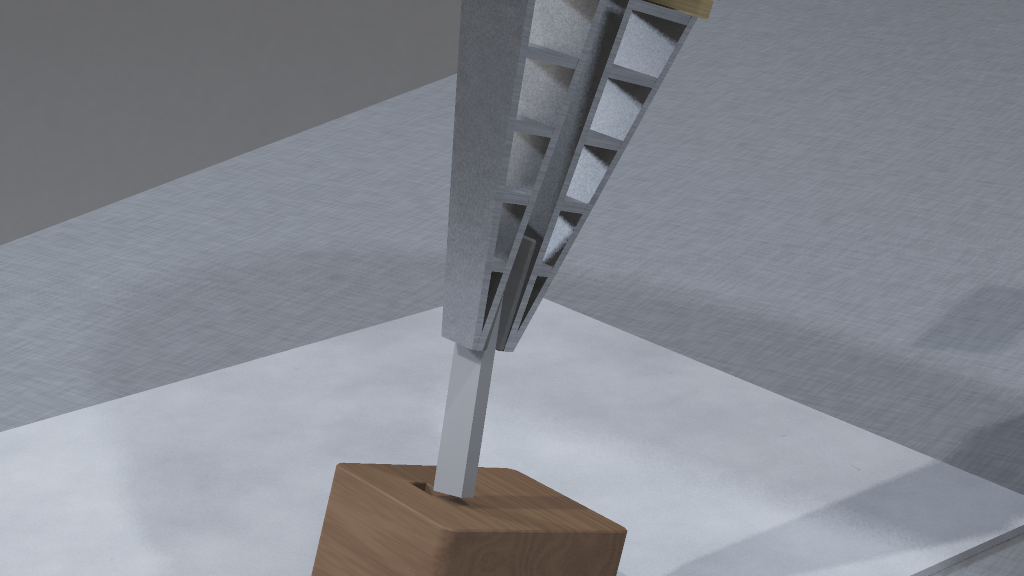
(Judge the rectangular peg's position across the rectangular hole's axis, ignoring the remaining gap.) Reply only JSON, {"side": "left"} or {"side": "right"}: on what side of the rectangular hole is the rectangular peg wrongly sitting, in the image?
{"side": "right"}
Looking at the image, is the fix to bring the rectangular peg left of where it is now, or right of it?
The fix is to bring it left.
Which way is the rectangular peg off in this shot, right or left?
It's off to the right.
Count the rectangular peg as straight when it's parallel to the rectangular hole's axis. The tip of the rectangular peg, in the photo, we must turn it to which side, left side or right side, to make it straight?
left
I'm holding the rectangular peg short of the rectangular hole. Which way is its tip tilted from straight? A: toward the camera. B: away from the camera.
A
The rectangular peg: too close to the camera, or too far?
Too close
